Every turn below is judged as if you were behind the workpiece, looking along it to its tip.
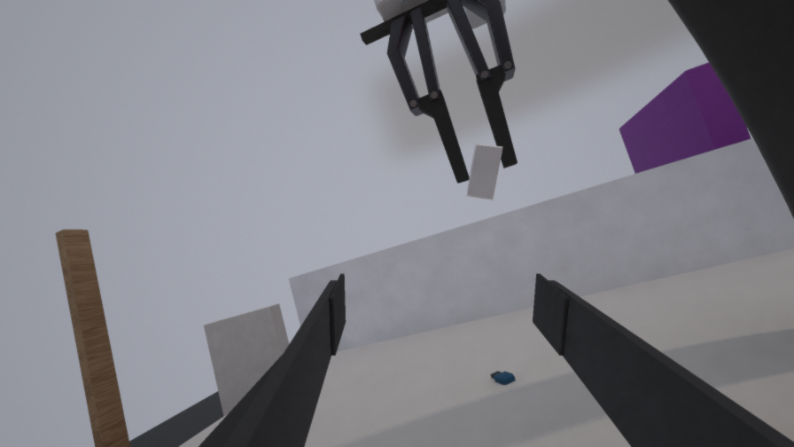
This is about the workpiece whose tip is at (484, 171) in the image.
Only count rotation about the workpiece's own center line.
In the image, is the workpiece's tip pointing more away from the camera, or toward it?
toward

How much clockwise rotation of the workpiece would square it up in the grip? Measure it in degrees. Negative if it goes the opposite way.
+27

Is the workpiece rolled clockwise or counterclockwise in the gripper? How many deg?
counterclockwise, 27°
